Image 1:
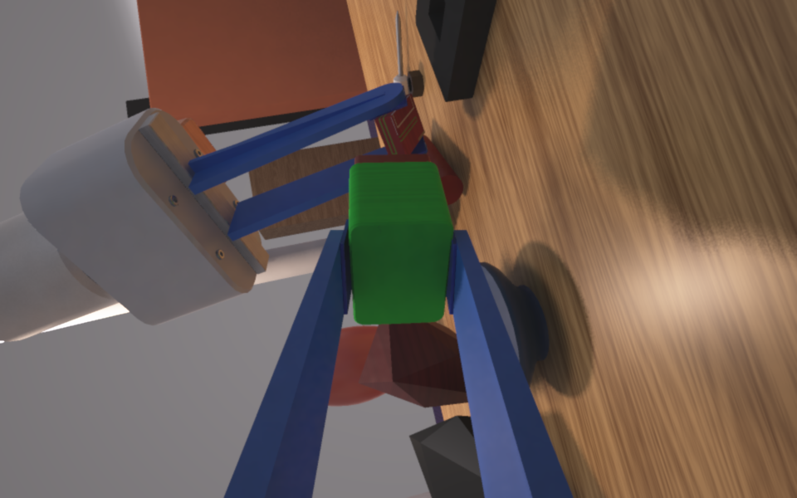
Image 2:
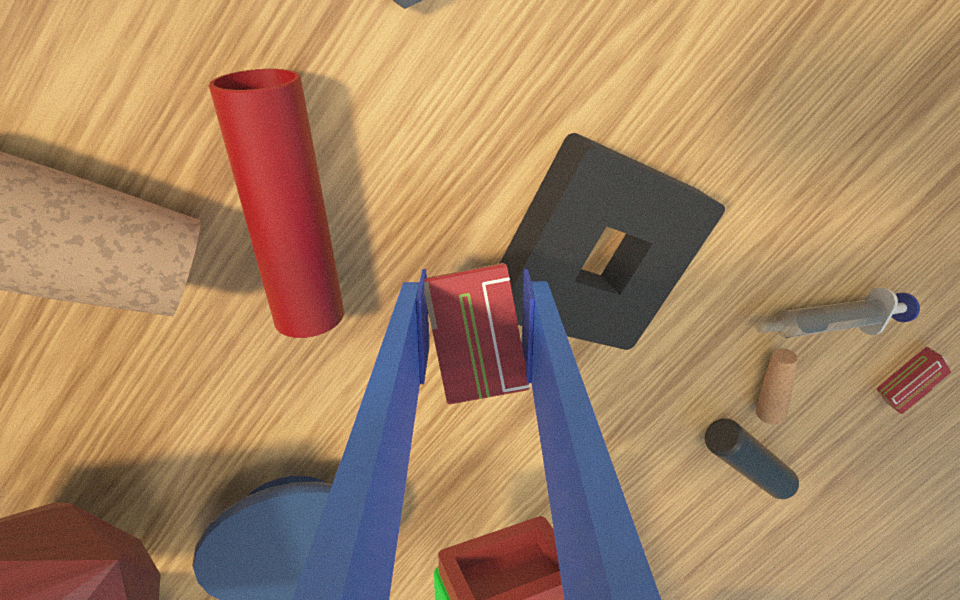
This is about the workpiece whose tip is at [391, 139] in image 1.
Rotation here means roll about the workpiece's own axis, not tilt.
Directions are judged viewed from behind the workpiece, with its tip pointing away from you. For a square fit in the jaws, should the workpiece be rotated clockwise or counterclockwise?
Counterclockwise

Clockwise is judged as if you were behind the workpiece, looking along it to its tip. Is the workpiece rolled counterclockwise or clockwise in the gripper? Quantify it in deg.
Clockwise, 2°
